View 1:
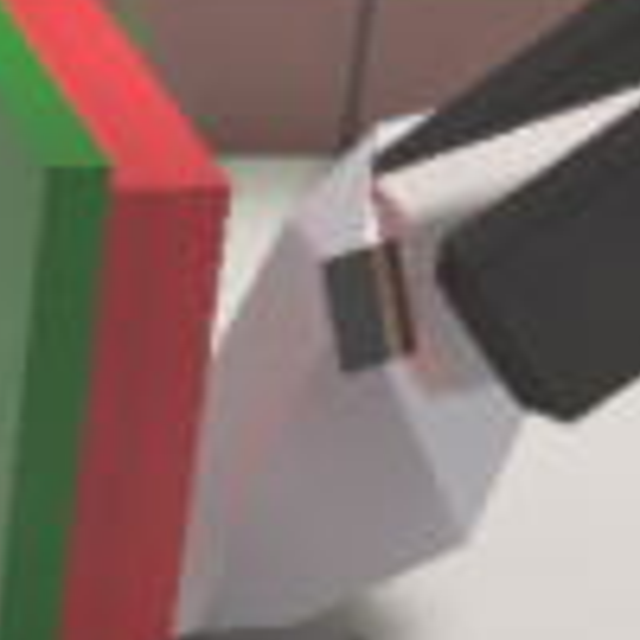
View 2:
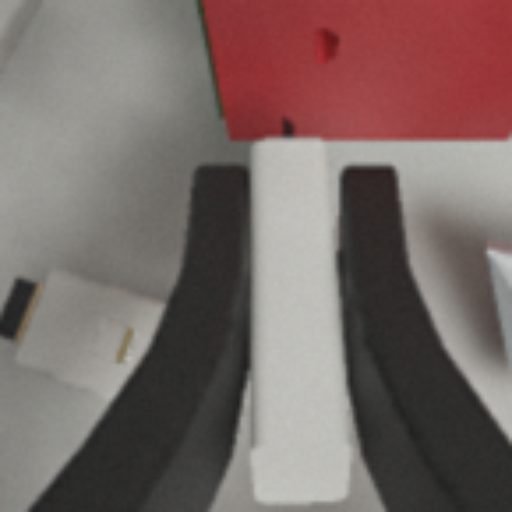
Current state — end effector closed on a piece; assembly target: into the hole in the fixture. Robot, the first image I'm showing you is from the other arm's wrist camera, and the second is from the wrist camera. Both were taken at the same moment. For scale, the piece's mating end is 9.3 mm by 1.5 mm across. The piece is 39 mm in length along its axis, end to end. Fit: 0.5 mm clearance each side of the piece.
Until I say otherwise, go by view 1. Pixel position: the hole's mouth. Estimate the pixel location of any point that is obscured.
[158, 285]

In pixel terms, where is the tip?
[328, 315]

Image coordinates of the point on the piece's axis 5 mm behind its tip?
[396, 293]

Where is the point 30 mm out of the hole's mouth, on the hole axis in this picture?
[565, 280]

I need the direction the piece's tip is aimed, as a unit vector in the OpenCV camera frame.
[-0.95, 0.30, 0.00]

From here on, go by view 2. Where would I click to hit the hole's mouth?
[327, 46]

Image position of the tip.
[288, 139]

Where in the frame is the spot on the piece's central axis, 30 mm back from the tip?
[297, 383]

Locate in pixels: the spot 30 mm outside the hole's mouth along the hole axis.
[330, 301]

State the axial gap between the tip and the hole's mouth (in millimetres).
11 mm

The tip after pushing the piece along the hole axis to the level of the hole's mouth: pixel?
[288, 48]

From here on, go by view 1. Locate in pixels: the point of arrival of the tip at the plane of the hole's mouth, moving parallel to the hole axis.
[174, 317]

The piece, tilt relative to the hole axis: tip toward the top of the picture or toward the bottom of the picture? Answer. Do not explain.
Down

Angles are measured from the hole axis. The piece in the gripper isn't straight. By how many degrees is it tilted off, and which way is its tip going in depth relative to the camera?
6°, tip away from the camera

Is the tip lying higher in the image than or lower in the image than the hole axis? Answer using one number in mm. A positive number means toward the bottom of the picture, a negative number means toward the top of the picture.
2

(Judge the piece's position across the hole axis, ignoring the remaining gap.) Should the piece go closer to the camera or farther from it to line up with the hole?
Farther

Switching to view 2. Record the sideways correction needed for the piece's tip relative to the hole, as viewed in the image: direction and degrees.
Right, 2°

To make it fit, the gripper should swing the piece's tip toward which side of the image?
Right
